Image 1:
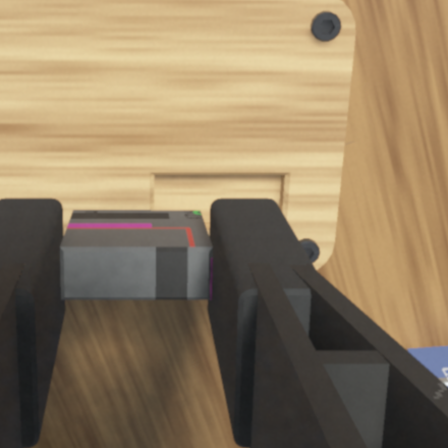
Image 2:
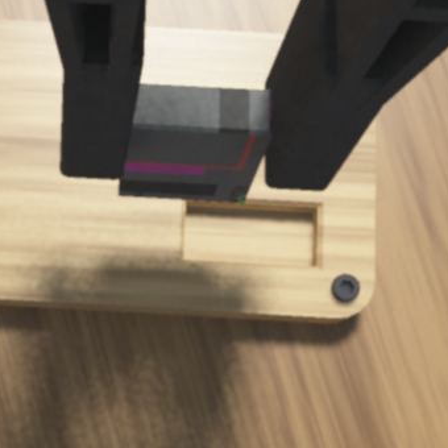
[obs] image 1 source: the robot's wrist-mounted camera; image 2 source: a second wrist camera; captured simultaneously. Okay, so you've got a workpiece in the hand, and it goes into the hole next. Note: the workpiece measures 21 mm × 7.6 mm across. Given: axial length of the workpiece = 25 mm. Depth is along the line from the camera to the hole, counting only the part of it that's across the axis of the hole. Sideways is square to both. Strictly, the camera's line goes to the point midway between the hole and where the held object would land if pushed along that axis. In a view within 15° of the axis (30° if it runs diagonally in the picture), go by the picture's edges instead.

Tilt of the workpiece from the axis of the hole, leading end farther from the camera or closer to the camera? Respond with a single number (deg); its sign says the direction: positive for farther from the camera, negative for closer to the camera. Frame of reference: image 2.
-9
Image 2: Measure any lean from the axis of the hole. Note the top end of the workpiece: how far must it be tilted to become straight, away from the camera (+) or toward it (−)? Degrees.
-9°
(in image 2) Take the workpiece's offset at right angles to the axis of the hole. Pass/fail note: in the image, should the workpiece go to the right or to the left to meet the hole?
To the right
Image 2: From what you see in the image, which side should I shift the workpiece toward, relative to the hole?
The right
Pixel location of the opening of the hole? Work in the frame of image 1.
[218, 204]
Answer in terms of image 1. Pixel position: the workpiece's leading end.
[136, 231]
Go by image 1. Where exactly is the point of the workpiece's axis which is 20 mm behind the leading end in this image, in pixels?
[136, 265]
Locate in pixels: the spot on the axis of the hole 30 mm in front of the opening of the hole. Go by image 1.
[235, 276]
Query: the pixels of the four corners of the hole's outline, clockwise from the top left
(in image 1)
[154, 176], [285, 176], [281, 231], [153, 231]
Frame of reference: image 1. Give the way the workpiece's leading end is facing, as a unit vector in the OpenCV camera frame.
[0.00, -0.22, 0.98]
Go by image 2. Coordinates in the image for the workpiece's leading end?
[180, 180]
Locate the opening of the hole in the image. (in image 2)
[251, 232]
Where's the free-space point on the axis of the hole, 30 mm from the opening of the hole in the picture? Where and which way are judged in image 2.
[285, 190]
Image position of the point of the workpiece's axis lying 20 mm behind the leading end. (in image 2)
[196, 122]
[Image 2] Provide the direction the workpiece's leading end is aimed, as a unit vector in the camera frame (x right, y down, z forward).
[0.00, 0.34, 0.94]
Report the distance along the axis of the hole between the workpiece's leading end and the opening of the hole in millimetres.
20.2 mm
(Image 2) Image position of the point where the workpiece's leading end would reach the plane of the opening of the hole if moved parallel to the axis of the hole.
[168, 210]
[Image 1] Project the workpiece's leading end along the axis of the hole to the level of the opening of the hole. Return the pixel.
[137, 187]
